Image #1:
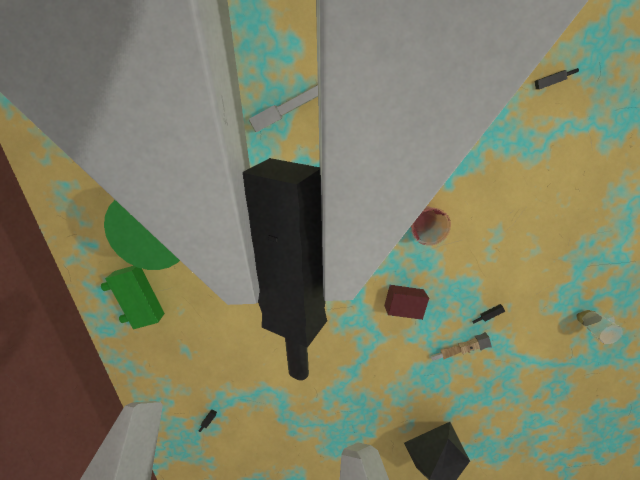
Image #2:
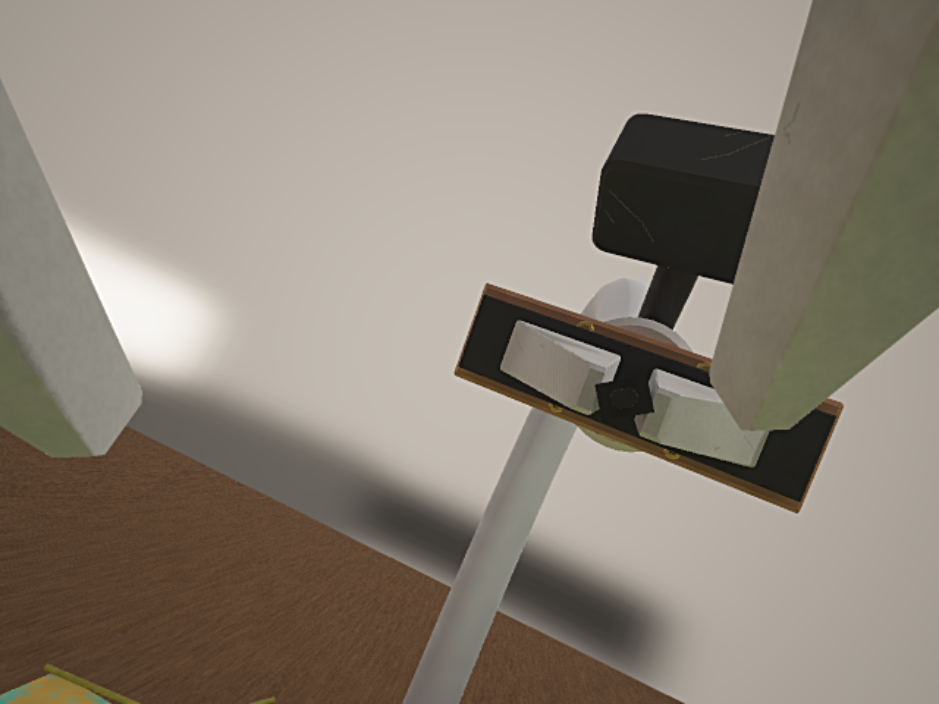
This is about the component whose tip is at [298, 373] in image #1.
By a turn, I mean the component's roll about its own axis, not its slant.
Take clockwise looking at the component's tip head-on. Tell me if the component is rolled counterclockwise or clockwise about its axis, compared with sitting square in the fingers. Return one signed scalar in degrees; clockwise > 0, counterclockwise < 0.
-31
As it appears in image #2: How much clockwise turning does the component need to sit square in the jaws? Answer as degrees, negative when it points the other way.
31
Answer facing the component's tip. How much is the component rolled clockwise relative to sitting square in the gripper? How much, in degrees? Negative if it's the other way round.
-31
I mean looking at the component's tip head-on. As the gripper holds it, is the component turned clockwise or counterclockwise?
Counterclockwise
